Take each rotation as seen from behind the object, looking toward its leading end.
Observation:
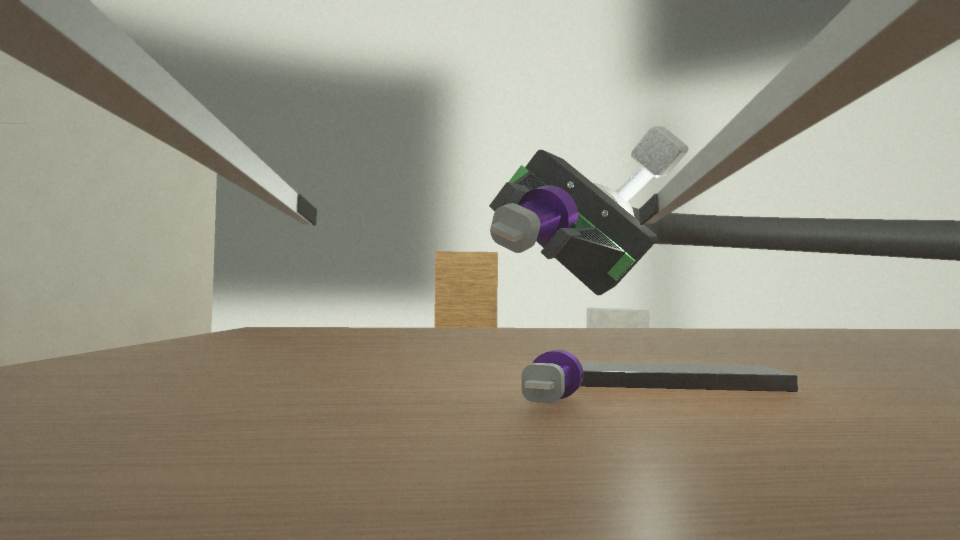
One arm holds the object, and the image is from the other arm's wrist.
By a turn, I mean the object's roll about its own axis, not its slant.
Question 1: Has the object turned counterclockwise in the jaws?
No
